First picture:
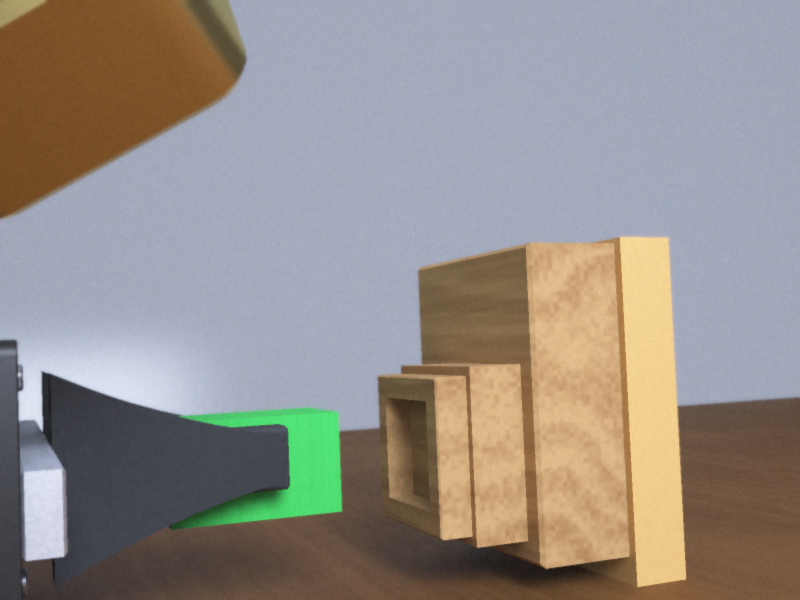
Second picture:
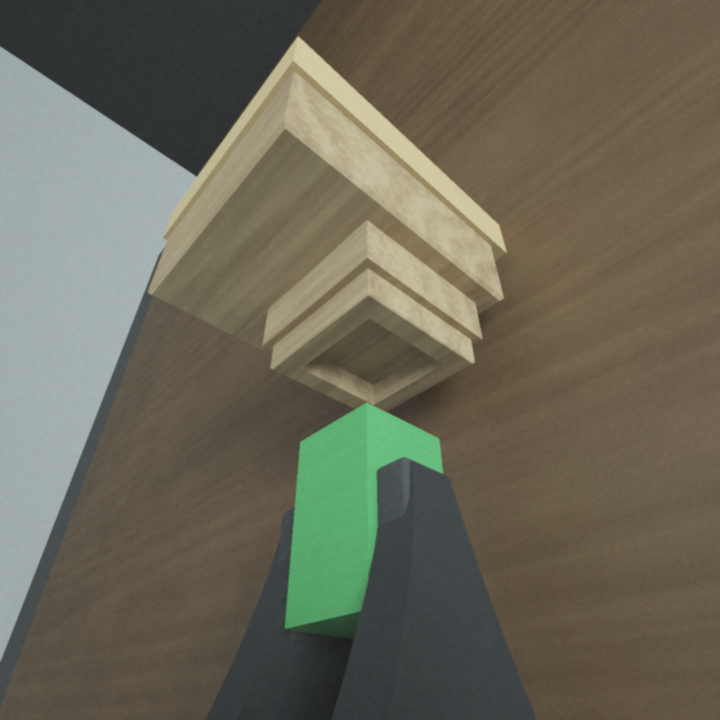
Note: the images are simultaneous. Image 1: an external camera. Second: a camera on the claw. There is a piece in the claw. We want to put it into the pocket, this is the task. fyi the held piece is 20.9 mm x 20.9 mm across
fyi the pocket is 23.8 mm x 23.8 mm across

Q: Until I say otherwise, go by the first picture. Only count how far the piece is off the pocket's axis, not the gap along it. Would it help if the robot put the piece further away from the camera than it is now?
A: No
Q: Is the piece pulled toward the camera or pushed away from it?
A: pushed
